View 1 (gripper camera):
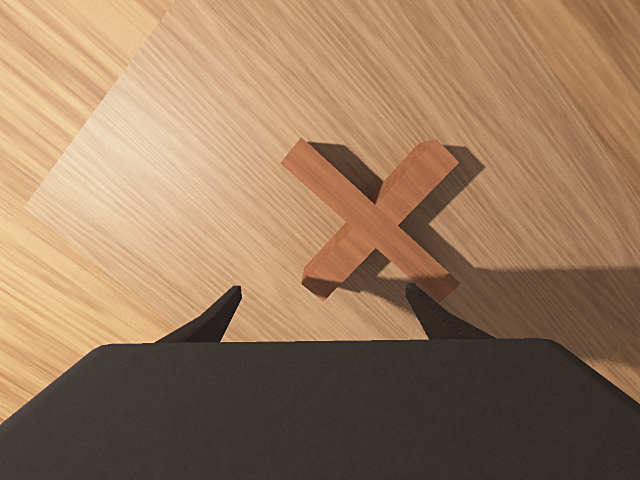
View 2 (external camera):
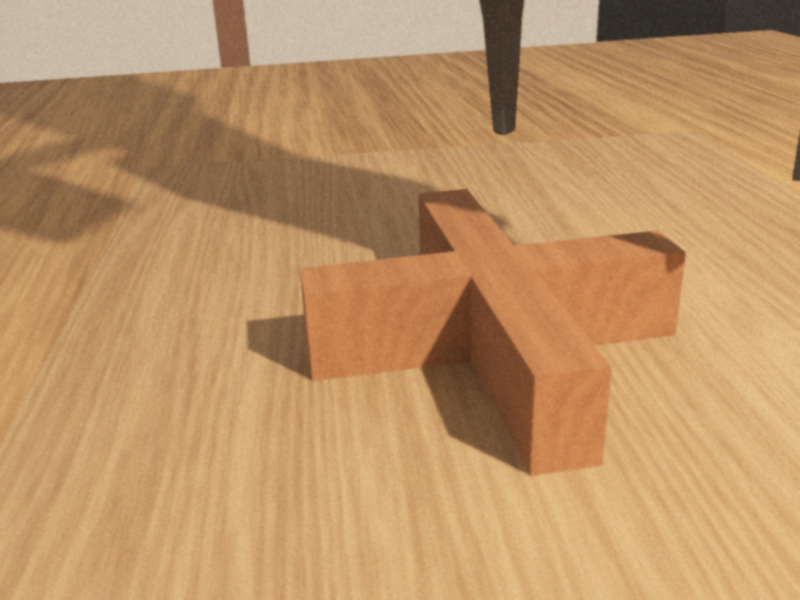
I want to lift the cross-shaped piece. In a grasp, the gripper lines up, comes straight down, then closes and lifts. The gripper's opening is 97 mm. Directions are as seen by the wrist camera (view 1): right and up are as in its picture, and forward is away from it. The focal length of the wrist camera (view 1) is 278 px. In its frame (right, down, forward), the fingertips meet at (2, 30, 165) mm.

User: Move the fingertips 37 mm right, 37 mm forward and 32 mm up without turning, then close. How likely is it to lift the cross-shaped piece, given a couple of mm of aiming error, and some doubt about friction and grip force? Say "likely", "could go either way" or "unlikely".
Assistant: likely
